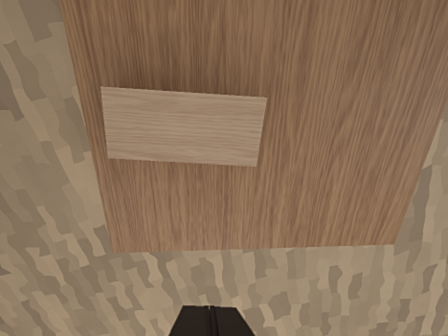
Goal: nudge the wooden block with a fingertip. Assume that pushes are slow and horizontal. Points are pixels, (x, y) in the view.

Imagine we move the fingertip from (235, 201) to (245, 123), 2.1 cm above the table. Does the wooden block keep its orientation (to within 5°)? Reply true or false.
false
